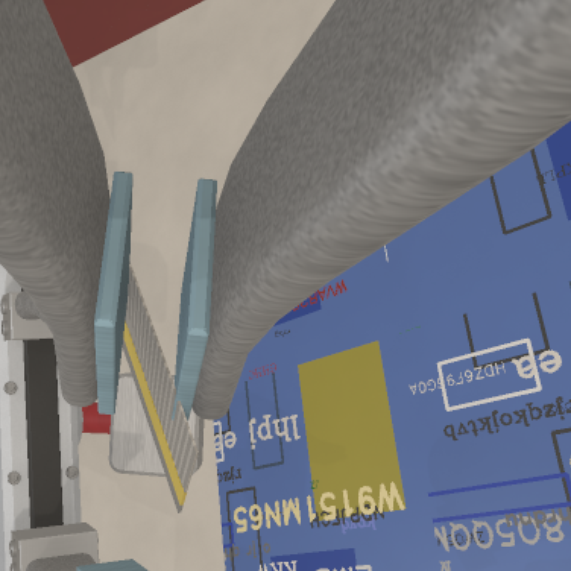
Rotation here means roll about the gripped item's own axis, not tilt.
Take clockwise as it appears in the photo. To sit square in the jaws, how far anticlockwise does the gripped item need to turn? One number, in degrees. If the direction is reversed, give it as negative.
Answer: -23
